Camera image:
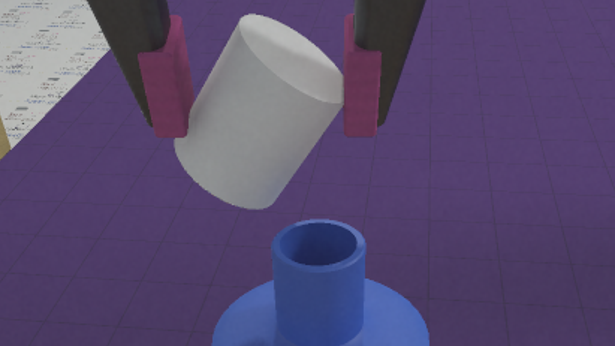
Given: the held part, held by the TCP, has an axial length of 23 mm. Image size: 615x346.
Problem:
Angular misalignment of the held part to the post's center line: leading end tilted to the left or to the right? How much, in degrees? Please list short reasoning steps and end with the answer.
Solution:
Leading end at (226, 168)
20 mm back along its center line: (285, 76)
If it were straight, that would be at (213, 52)
The difference has a component of 69.5 px to the right
At about 6.28 px/mm, that's 69.5 / 6.28 = 11.1 mm
Its upper end leans asin(11.1 / 20) = 34° that way, so its leading end points to the left
=> 34° left
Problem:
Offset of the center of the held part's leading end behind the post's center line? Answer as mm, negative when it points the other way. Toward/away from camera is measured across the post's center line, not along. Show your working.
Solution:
Leading end at (226, 168), post at (318, 243)
Gap along the axis ≈ 7.6 mm
Pushed straight on, it lands at (230, 206)
Its miss has a component of 42.4 px away from the viewer
Scale that way ≈ 3.0 px/mm
Offset = 42.4 / 3.0 = 14.1 mm
=> 14.1
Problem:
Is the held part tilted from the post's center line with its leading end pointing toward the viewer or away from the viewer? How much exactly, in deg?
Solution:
7° away
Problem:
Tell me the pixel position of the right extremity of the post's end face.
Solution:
(365, 240)
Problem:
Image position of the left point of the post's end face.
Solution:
(270, 246)
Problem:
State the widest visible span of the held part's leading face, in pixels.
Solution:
118
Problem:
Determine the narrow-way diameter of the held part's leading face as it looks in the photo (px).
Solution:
58
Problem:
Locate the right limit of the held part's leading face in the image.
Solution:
(276, 191)
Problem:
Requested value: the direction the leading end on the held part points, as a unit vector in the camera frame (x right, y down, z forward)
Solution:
[-0.54, 0.59, 0.60]
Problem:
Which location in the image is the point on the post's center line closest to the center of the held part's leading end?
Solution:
(317, 203)
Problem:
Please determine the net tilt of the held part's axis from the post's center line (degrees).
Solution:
34
